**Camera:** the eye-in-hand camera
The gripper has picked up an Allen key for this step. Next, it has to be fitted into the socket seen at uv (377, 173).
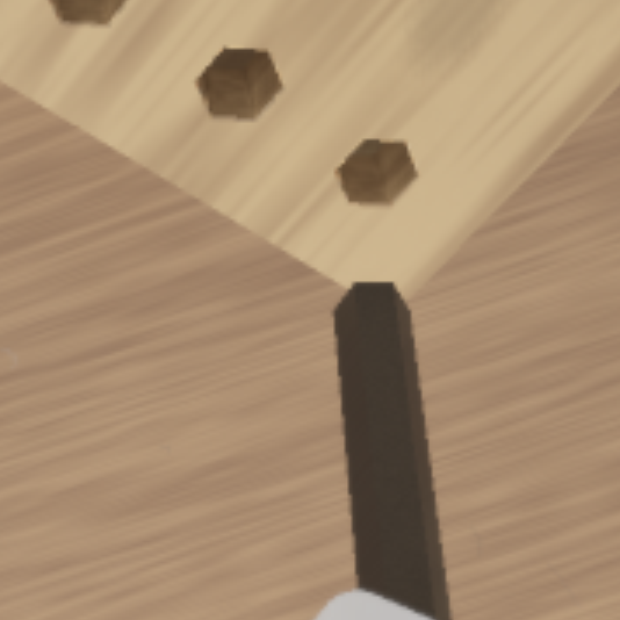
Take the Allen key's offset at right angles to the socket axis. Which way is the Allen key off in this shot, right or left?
It's off to the left.

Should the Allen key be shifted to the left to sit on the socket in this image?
No

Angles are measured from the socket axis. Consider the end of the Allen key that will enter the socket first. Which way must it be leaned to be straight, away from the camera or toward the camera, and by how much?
Toward the camera, 5°

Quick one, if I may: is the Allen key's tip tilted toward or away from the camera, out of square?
Away

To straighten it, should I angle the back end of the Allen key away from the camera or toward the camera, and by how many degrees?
Away from the camera, 5 degrees

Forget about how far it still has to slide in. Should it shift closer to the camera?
Yes

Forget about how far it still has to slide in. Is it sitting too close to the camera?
No

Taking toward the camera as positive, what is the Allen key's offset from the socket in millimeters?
-4.8 mm

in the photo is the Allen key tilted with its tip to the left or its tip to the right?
right

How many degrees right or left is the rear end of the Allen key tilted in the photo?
6° left.

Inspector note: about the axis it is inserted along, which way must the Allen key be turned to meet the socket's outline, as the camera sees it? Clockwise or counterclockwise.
clockwise

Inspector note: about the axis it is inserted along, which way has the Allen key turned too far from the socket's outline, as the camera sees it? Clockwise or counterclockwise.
counterclockwise

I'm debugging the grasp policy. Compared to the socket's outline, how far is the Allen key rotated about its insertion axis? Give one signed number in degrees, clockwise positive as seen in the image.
-8°
